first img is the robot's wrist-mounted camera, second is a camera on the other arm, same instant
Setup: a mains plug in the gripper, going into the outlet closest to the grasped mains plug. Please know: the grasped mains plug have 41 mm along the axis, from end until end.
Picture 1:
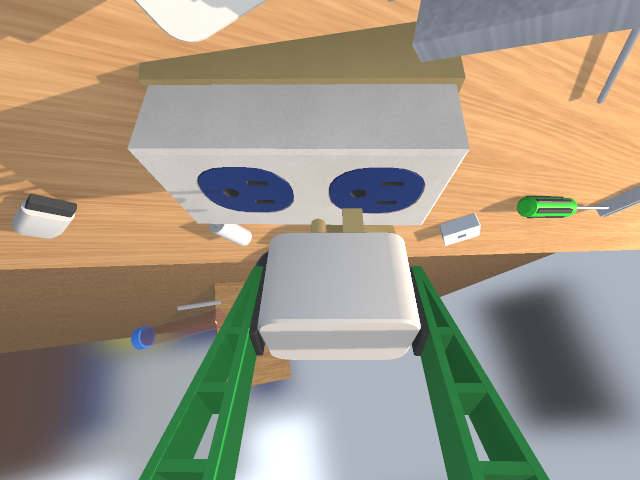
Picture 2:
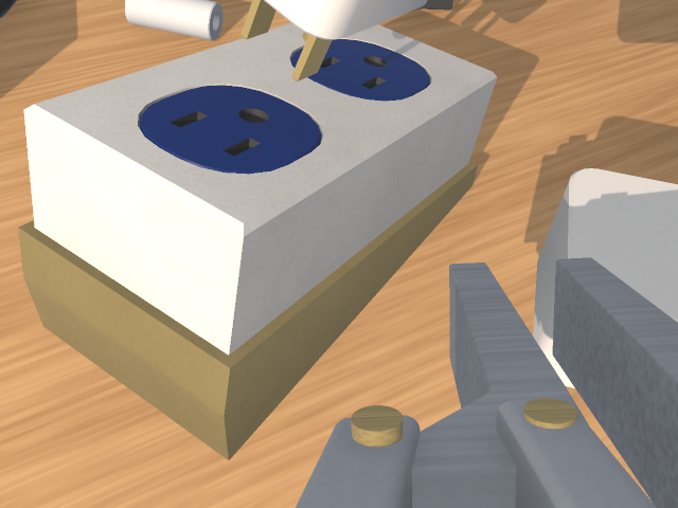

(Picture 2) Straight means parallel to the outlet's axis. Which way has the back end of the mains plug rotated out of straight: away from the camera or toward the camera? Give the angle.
Toward the camera, 10°
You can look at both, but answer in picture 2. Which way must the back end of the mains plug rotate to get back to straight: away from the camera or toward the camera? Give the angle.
Away from the camera, 10°
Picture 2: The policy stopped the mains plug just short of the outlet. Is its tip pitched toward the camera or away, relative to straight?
Its tip is pitched away from the camera.
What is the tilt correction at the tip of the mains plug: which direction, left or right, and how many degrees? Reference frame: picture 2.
Right, 12°
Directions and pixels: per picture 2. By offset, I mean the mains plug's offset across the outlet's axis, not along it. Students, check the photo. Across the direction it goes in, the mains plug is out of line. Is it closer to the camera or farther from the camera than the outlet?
Farther
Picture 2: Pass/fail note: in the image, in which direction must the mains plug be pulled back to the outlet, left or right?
Left
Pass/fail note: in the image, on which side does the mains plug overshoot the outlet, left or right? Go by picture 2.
Right
